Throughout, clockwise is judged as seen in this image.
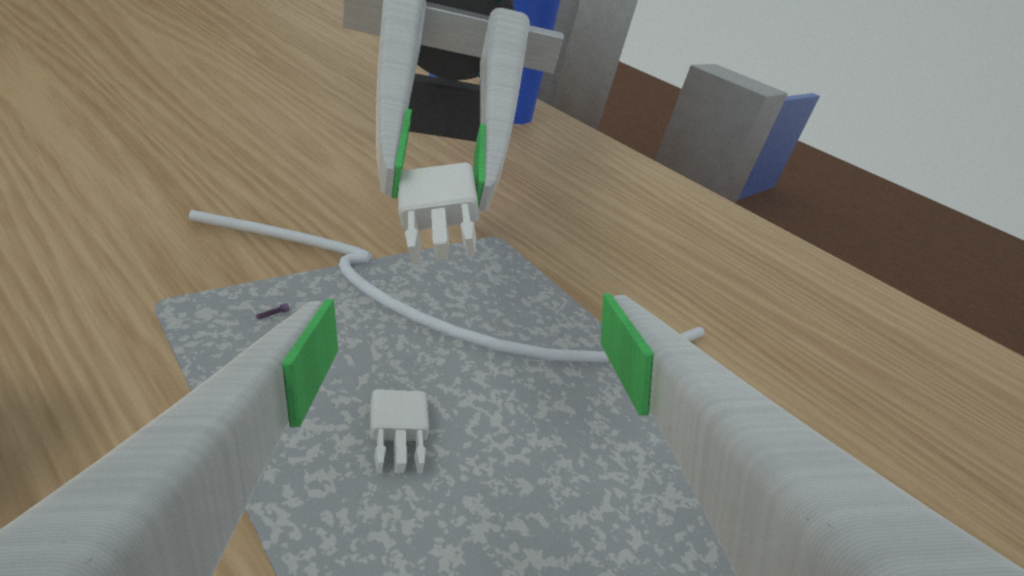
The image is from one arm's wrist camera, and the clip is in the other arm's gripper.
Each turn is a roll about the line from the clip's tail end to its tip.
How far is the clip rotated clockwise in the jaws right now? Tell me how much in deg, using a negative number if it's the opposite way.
-17
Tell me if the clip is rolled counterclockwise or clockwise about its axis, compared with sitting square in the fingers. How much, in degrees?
17° counterclockwise
